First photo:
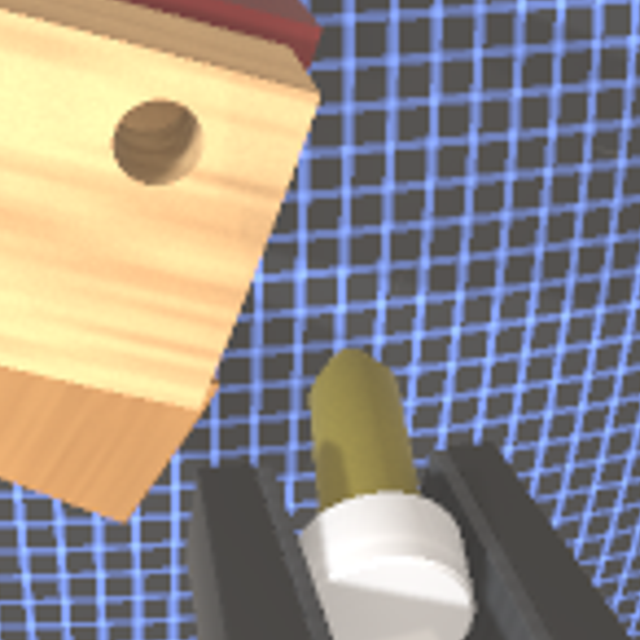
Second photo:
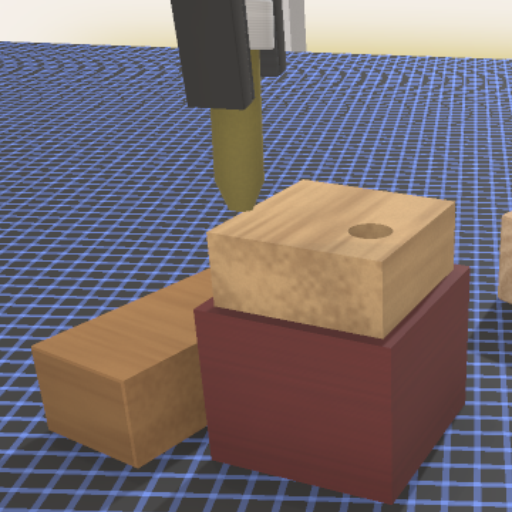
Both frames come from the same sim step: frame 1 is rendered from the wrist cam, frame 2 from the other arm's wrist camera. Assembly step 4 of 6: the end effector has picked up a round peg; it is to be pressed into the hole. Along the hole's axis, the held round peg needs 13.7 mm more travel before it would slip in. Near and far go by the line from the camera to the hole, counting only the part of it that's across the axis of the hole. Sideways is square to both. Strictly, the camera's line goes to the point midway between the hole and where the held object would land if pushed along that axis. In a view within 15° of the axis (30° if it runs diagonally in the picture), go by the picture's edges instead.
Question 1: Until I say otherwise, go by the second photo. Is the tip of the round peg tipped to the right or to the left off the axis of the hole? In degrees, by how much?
left, 2°

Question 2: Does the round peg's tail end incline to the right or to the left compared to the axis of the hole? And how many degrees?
right, 2°

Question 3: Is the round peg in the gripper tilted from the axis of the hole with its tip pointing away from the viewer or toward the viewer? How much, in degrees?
toward, 8°

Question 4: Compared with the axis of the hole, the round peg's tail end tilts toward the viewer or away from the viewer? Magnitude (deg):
away, 8°

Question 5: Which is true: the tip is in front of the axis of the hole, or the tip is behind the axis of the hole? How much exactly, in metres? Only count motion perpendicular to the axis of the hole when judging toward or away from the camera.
in front, 0.0194 m

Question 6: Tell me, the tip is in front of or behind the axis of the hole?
in front

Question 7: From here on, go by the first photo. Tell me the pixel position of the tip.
(349, 365)

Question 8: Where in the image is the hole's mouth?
(158, 143)

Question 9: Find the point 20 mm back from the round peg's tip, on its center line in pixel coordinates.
(362, 454)

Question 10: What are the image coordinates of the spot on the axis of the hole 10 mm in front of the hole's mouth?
(164, 172)

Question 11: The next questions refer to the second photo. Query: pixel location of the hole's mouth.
(370, 231)

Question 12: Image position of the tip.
(240, 209)

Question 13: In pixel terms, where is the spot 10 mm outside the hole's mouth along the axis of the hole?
(370, 196)

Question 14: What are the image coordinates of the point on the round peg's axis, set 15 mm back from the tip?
(238, 148)

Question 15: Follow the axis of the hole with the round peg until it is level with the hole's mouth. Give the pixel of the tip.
(245, 260)

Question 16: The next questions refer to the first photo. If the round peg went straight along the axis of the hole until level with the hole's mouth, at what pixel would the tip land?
(329, 315)
